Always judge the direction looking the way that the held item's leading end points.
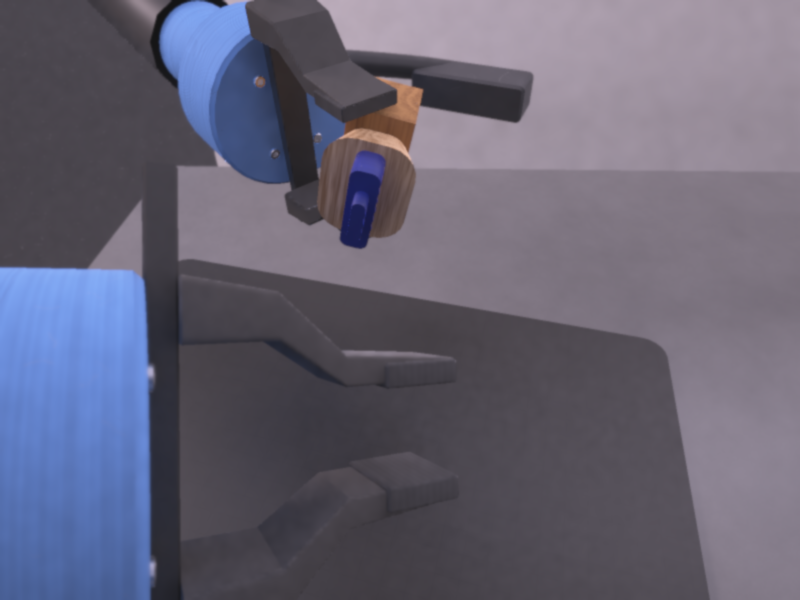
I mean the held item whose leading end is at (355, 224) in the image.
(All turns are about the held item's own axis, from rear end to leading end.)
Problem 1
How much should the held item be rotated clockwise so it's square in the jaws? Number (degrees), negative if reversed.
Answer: 13
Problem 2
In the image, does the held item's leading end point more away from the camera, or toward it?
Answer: toward
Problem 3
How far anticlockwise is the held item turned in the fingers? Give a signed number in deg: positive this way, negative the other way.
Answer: 13
